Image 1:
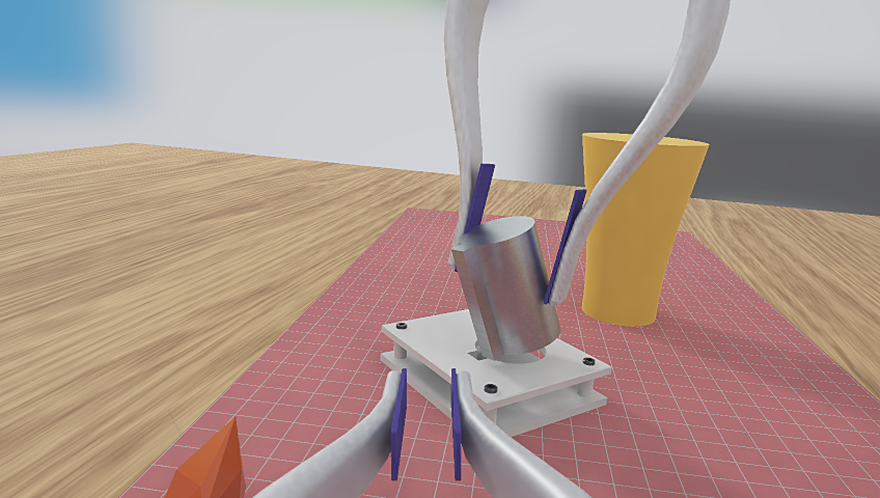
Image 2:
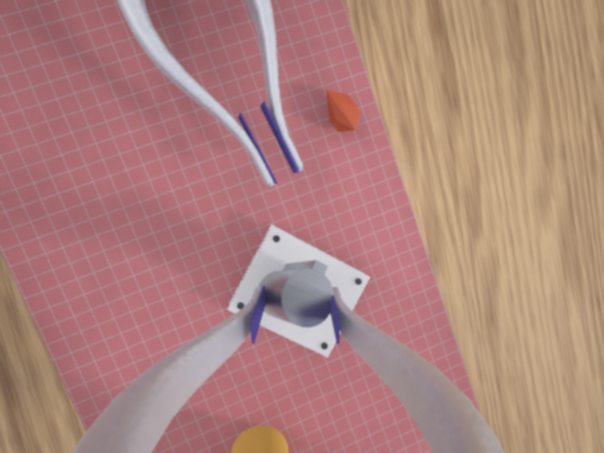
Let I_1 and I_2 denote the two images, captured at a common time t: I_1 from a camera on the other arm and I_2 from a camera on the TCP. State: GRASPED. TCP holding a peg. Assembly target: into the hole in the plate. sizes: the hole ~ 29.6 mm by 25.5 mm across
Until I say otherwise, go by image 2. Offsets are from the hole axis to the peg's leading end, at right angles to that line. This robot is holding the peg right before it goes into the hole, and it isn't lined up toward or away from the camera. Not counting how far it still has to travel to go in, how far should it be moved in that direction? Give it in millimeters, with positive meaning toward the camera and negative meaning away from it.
-5 mm
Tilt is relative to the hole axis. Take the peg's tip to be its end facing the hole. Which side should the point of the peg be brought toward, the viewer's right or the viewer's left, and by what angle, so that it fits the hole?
The viewer's right, 18°
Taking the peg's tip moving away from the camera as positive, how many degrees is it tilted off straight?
7°
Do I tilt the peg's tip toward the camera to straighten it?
Yes.
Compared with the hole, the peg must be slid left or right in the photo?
Right
